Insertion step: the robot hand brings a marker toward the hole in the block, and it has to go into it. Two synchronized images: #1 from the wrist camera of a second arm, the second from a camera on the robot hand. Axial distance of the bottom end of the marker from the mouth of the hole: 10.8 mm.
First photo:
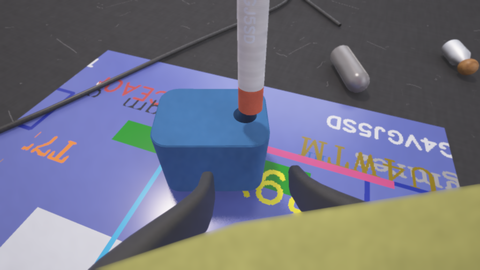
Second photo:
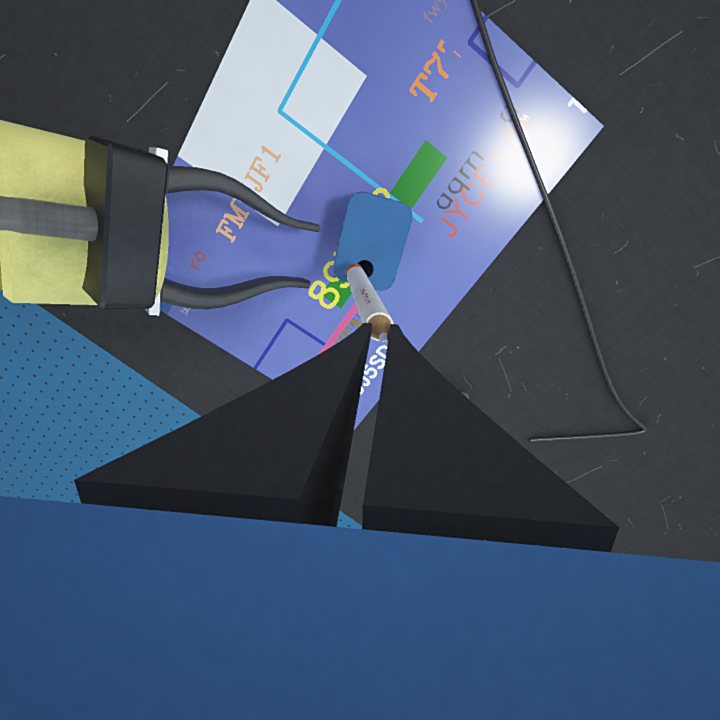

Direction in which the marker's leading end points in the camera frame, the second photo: [-0.10, -0.38, 0.92]
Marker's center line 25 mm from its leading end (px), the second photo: (357, 278)
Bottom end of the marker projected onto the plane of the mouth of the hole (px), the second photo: (354, 269)
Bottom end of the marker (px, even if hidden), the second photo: (354, 271)
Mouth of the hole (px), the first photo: (245, 114)
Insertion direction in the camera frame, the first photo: [-0.02, 0.66, 0.75]
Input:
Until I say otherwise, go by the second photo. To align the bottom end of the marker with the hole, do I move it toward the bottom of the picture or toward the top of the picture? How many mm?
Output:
0.1 mm up
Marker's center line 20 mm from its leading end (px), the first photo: (251, 74)
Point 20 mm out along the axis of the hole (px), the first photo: (246, 86)
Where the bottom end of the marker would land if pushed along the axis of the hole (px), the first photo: (249, 123)
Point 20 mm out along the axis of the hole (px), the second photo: (364, 274)
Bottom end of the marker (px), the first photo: (250, 109)
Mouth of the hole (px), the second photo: (364, 269)
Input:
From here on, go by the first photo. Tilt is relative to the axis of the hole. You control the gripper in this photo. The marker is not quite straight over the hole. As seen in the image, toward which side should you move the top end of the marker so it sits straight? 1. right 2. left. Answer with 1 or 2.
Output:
1
